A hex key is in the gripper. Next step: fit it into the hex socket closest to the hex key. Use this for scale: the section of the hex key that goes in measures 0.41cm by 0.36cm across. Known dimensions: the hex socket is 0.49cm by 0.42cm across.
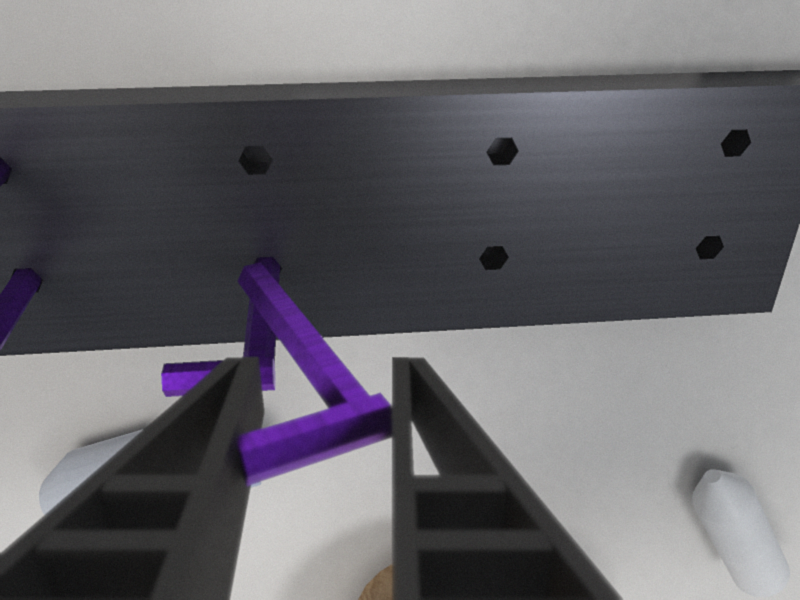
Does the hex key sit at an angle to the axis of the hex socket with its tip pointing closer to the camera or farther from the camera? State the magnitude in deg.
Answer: 7° farther
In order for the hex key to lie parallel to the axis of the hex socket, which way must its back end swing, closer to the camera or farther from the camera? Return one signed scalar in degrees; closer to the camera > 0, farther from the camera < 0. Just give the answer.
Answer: -7
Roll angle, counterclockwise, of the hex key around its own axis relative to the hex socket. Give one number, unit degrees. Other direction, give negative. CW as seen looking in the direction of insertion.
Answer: 0
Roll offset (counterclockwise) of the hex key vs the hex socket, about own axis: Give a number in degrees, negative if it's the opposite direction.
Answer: 0
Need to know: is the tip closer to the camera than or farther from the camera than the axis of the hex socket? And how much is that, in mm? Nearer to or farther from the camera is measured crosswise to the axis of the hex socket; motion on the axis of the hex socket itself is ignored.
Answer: 6.3 mm farther
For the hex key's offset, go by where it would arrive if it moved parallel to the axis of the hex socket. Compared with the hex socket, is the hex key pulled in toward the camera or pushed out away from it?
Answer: Pushed out
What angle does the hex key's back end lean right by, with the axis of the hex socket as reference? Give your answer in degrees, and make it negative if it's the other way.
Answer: +20
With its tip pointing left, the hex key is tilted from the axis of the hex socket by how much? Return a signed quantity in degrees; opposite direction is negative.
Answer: +20
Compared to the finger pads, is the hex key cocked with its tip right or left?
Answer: left
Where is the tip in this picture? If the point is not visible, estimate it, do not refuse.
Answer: (253, 276)
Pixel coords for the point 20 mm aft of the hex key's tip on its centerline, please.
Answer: (314, 356)
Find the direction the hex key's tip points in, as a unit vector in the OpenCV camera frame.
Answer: [-0.45, -0.42, 0.79]
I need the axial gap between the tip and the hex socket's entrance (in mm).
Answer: 22.1
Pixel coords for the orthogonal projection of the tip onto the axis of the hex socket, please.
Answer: (245, 228)
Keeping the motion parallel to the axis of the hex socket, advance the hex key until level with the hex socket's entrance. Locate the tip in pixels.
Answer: (261, 202)
